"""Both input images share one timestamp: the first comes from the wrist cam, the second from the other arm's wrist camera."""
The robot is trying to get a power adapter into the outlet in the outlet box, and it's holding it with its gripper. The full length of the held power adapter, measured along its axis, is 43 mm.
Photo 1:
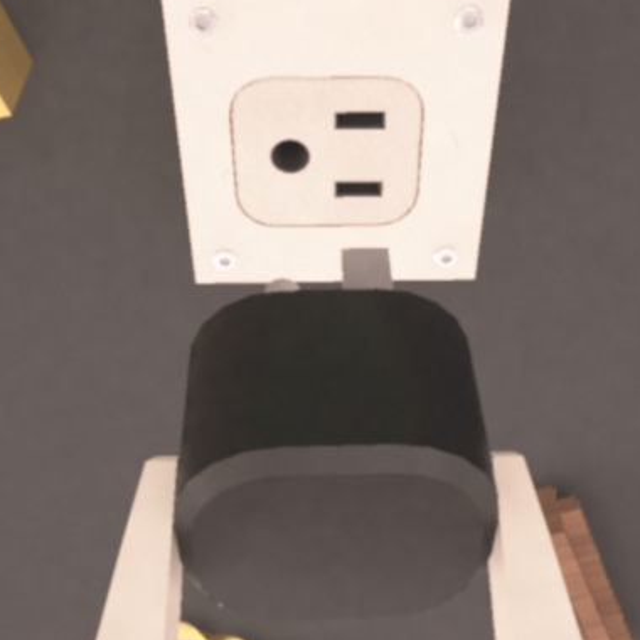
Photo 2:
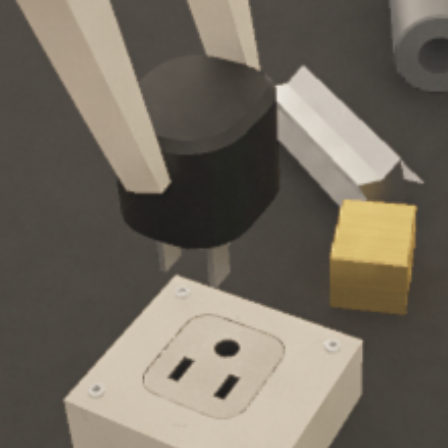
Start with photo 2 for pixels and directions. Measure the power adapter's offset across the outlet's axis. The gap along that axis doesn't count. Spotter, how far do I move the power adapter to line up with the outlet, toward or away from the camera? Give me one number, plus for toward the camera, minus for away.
+0.8 mm

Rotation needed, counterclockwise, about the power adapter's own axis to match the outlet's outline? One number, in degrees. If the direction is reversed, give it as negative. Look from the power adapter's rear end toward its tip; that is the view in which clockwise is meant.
0

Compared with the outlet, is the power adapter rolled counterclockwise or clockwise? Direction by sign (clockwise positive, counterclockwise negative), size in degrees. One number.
0

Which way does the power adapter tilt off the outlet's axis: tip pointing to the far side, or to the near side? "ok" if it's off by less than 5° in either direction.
ok
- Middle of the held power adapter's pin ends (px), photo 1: (325, 288)
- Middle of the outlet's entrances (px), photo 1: (327, 156)
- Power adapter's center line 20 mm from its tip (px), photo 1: (330, 393)
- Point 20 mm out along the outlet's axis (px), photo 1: (329, 231)
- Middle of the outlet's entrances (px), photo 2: (214, 363)
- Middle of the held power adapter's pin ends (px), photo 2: (207, 258)
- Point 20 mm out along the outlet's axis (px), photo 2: (209, 302)
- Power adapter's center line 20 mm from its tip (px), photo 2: (200, 187)
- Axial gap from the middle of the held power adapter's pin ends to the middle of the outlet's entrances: 32.5 mm
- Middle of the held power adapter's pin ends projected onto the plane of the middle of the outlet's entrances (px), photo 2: (215, 361)
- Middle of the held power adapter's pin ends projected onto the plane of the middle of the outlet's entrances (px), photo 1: (322, 157)

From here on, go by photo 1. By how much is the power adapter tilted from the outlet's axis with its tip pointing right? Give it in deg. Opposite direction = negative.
-1
